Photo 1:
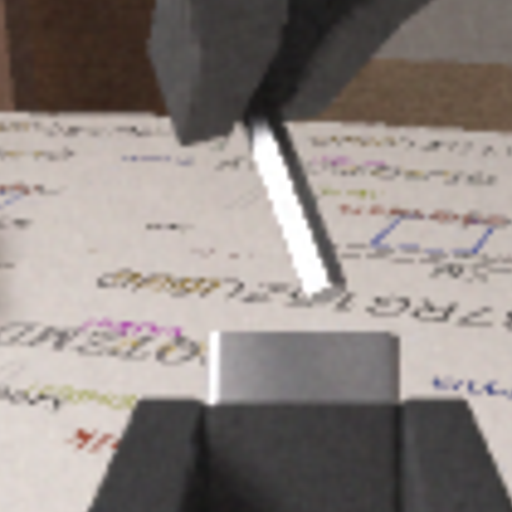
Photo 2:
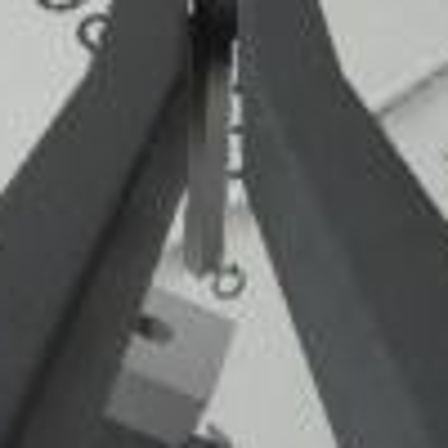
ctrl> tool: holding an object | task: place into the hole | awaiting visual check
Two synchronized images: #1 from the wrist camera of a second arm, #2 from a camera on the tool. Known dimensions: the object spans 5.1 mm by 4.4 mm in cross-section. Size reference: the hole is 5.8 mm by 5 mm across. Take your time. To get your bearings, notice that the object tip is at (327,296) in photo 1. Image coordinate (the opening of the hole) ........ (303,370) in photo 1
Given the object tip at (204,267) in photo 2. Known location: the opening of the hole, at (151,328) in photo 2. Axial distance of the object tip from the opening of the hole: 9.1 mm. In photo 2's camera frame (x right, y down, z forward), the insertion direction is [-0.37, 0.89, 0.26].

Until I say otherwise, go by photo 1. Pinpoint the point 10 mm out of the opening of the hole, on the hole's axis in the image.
(303,281)
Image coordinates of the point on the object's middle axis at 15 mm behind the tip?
(282,175)
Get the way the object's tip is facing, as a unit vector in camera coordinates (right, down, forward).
[0.32, 0.91, -0.26]
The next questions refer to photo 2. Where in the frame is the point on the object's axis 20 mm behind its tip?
(211,101)
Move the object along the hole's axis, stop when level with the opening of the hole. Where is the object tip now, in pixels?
(175,330)
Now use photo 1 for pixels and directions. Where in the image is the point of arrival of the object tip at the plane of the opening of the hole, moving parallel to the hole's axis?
(328,376)
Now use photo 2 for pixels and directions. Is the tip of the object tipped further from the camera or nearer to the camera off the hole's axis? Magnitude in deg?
4.0 degrees further
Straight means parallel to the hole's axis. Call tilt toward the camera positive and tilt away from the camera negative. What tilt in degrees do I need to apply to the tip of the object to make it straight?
+4.0°
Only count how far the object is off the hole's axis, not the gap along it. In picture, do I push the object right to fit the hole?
No
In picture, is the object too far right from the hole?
Yes
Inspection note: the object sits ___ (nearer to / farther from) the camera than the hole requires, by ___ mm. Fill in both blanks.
Farther from, 1.6 mm
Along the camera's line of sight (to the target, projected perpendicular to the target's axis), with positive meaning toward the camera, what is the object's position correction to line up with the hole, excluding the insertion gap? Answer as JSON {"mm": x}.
{"mm": 1.6}
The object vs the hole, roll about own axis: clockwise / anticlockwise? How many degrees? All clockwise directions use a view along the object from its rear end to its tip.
Hard to tell from this view: somewhere between 11.0 degrees clockwise and 34.0 degrees anticlockwise. I'd look again from closer, or from another side.
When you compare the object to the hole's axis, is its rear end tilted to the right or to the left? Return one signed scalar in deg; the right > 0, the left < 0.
-19.1
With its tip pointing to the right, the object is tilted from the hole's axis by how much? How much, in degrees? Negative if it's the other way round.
19.1
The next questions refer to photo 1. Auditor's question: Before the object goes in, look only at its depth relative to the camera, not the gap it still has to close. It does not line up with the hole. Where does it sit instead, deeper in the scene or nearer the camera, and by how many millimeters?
Deeper in the scene, 1.7 mm
